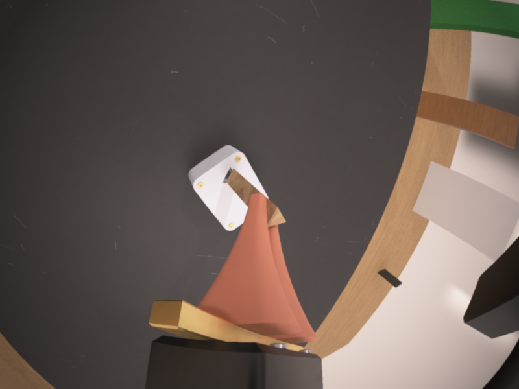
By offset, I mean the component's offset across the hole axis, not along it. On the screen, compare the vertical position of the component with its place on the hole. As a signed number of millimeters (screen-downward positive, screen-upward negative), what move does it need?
+2 mm
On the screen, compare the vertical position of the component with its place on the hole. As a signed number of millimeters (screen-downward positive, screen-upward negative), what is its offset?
-2 mm
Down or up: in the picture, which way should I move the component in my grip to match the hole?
down
